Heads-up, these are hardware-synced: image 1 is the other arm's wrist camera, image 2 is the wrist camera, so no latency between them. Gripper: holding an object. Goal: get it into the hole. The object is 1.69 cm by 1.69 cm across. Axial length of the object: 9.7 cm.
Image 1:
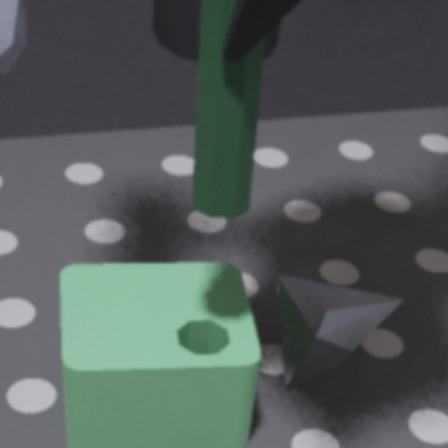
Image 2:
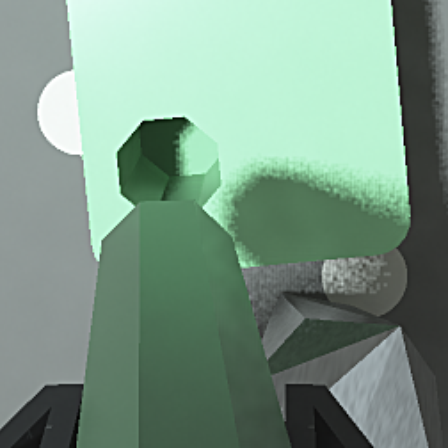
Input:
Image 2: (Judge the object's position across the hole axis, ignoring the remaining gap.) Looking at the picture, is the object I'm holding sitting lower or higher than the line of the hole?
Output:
lower
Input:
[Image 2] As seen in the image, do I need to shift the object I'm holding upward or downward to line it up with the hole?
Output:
upward
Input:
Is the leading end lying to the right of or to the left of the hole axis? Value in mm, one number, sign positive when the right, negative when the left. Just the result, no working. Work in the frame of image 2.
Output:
4
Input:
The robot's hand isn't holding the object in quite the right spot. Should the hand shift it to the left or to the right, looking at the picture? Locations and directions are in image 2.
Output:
It should shift it to the left.
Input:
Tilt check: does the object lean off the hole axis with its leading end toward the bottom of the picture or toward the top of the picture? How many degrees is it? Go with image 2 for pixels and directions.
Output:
Down, 0.7 degrees
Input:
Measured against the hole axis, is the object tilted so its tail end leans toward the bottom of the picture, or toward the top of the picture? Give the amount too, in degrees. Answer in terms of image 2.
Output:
Up, 0.7 degrees
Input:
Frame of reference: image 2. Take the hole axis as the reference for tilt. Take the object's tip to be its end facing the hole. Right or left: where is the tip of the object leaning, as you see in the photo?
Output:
left
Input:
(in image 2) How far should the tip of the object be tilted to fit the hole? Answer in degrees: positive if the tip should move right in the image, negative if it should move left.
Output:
+6.1°
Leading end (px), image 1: (220, 204)
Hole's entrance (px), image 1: (203, 337)
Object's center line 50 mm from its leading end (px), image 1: (232, 33)
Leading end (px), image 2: (167, 265)
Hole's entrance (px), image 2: (168, 168)
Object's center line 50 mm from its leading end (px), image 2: (178, 421)
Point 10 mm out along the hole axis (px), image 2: (163, 182)
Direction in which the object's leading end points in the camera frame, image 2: [-0.11, -0.04, 0.99]
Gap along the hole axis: 50 mm
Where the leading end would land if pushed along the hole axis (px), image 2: (192, 179)
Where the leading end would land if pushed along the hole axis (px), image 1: (208, 329)
